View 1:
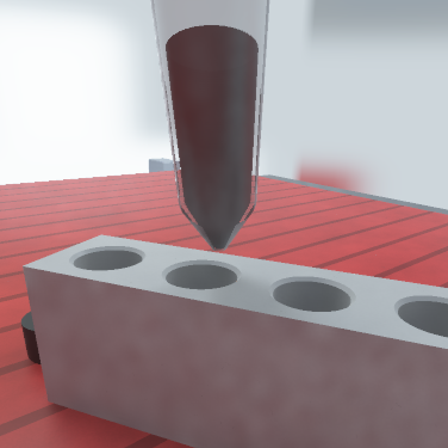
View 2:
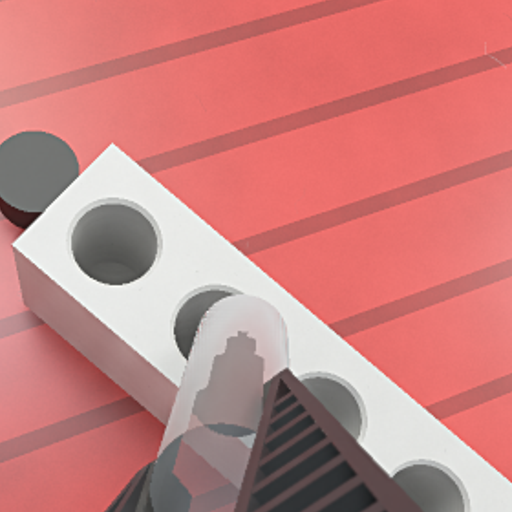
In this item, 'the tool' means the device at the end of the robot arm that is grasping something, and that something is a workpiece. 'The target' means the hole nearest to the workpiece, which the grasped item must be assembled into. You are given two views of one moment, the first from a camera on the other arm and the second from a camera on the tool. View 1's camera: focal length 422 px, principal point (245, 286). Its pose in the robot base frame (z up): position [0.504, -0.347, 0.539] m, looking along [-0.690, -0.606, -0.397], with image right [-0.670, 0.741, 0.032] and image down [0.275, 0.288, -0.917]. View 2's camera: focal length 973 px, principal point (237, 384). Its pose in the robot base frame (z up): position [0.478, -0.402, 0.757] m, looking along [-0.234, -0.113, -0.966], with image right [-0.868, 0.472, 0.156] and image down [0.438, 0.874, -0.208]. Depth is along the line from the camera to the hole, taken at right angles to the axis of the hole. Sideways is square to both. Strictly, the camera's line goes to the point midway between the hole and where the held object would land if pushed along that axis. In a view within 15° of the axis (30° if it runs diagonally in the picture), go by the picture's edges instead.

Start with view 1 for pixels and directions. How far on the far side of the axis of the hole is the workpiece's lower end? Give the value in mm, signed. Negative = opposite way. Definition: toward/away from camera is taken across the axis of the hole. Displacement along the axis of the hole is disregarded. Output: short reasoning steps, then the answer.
View 1: bottom at (219, 245), hole at (201, 273)
View 2: bottom at (245, 319), hole at (217, 330)
Let g be the gap along the axis, d the offset away from view 1's camera, and s the offset to the right in view 1
s ≈ 6.2 mm
In view 1 it looks 10.0 mm out along the axis: 0.93 g + 0.37 d - 0.01 s = 10.0
In view 2 it looks 6.2 mm out along the axis: 0.29 g + 0.94 d + 0.18 s = 6.2
Solving: g = 9.9 mm, d = 2.4 mm
Answer: 2.4
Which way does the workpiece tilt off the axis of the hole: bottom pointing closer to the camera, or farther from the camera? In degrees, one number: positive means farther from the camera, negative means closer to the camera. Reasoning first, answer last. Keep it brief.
If it were straight, the workpiece would be seen about 72° from end-on
It's seen about 41° from end-on
Its back end leans 72 - 41 = 31° closer to the camera, so its bottom points farther from the camera
Answer: 31
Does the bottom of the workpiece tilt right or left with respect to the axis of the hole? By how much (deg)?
right, 2 deg
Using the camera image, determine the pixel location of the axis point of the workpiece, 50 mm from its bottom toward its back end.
(214, 116)
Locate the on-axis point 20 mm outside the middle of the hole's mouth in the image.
(201, 218)
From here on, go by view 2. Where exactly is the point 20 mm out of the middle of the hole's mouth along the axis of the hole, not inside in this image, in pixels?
(227, 311)
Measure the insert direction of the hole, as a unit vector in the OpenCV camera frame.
[-0.16, 0.21, 0.97]
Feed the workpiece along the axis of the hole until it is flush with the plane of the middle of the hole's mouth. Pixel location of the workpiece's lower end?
(239, 329)
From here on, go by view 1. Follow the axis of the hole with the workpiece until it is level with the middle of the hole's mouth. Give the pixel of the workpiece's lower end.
(219, 271)
